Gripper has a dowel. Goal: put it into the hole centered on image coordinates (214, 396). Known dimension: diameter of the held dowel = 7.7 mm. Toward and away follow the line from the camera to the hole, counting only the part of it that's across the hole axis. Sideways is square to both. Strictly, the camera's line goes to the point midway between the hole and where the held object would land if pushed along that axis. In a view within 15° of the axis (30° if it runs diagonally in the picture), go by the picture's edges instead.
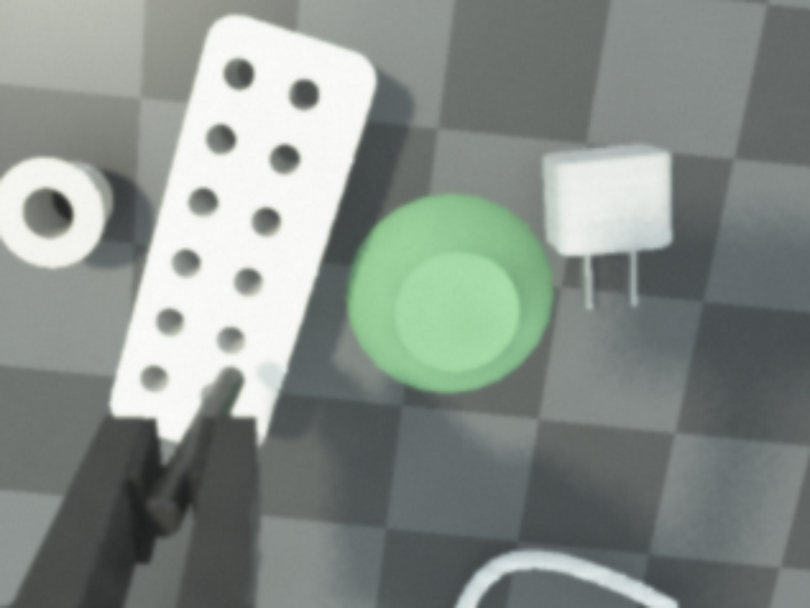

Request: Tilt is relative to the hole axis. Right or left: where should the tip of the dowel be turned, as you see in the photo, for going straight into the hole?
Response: left
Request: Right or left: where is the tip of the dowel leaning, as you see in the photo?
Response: right
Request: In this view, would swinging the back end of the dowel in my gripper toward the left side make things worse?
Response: Yes
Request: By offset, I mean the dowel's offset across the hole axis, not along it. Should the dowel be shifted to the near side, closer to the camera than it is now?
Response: No
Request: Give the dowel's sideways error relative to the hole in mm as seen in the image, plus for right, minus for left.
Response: +2.5 mm
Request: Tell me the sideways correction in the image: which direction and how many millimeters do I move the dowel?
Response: Left, 2.5 mm
